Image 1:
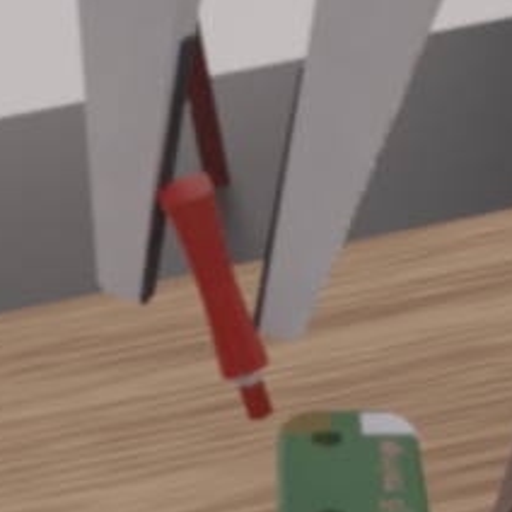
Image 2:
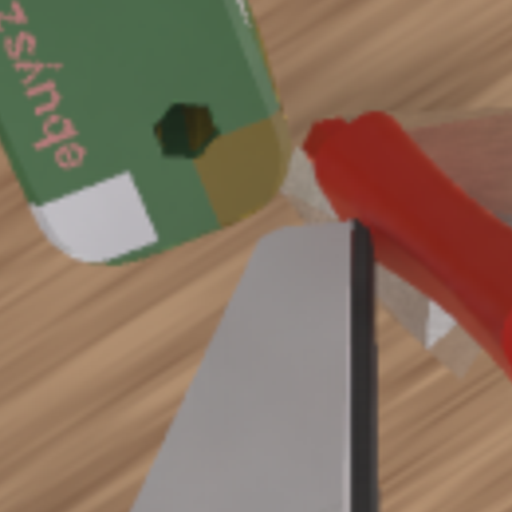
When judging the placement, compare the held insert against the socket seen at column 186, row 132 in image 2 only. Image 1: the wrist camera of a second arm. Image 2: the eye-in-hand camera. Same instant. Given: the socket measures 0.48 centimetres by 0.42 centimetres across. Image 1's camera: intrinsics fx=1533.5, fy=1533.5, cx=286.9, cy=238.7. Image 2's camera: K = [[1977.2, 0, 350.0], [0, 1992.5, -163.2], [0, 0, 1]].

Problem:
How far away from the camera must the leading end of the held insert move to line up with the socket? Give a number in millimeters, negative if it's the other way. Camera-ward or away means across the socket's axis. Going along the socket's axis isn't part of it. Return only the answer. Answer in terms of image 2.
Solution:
-3
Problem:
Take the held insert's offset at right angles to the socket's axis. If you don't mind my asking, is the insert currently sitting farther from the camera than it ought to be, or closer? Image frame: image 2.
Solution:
farther
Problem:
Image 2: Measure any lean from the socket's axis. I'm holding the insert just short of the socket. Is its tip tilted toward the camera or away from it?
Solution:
Away from the camera.
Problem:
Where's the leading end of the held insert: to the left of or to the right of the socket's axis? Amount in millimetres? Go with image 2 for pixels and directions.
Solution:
right, 10 mm
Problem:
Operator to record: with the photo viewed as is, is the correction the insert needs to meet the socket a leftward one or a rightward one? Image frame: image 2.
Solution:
Leftward
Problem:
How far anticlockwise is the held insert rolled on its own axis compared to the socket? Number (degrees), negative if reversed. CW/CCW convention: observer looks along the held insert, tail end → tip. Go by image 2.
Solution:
9.4
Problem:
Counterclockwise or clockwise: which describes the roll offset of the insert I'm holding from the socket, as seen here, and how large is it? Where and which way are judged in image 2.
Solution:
Counterclockwise, 9.4°.
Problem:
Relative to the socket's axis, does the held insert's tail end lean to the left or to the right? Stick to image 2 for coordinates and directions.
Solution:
right
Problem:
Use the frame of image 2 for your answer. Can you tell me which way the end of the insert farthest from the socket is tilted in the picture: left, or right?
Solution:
Right
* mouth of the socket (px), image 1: x=327, y=437
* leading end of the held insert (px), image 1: x=260, y=413
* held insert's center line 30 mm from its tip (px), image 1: x=194, y=218
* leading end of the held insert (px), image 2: x=326, y=142
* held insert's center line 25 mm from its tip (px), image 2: x=496, y=287
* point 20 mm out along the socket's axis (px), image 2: x=213, y=283
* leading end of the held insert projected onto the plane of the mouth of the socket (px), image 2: x=323, y=131
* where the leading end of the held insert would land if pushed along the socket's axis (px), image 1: x=260, y=424
